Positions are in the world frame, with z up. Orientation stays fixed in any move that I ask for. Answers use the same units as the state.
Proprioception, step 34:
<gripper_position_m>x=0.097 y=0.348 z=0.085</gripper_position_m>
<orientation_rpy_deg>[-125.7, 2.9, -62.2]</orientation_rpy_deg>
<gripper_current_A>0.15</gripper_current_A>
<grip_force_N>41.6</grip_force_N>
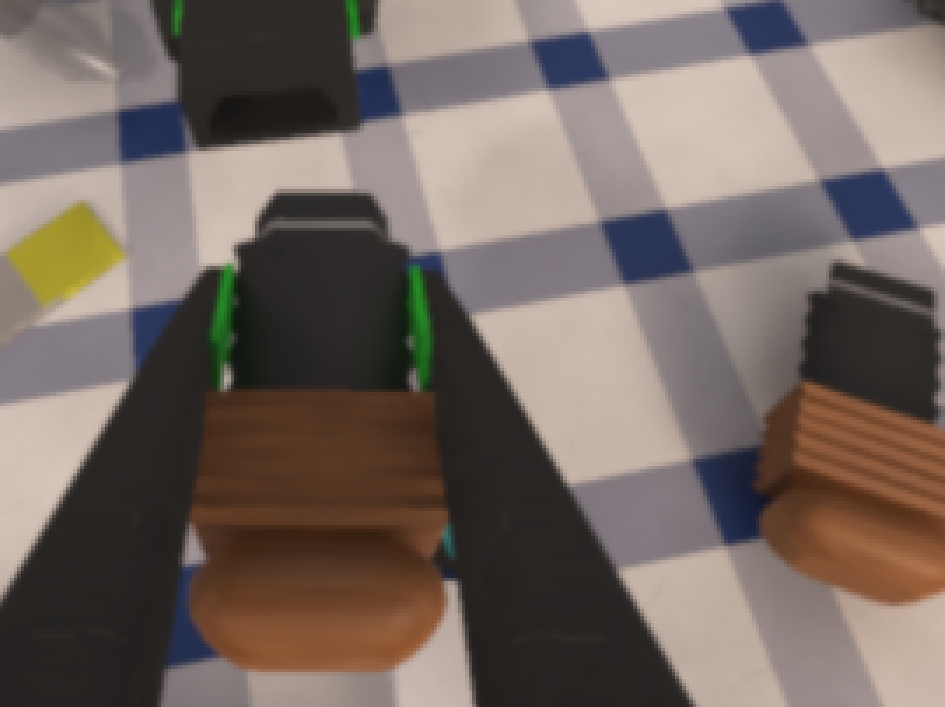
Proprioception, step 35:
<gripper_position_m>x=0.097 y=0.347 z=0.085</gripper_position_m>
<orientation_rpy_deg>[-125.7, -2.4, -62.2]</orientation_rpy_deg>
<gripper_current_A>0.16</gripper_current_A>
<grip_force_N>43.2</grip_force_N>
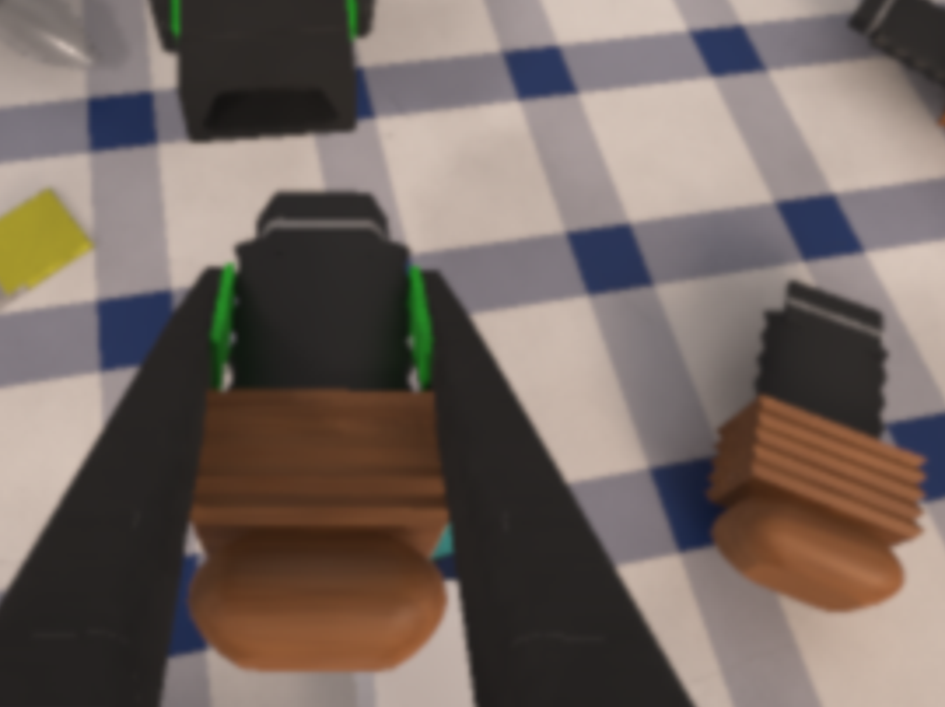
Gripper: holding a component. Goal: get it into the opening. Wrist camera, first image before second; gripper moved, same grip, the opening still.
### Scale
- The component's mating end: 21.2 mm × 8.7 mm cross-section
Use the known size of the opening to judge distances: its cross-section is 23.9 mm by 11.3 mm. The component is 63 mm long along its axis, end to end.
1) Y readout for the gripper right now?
0.347

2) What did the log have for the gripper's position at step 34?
x=0.097 y=0.348 z=0.085
